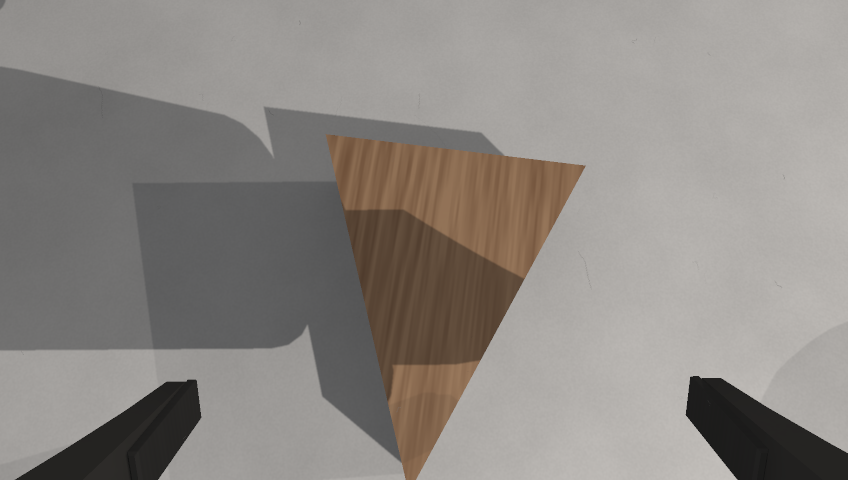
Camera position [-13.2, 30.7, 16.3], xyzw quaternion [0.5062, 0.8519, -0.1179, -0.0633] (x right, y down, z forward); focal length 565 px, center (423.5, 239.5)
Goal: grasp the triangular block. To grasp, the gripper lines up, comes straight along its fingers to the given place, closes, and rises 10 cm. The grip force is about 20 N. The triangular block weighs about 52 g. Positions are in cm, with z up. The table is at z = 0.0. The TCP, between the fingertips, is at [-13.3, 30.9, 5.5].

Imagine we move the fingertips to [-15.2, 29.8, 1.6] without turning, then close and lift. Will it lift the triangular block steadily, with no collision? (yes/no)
yes

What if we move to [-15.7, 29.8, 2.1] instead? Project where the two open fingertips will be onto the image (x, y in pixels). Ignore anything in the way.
[272, 290] and [625, 287]

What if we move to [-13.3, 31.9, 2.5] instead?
[286, 419] and [673, 417]

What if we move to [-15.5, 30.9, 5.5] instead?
[263, 296] and [729, 292]
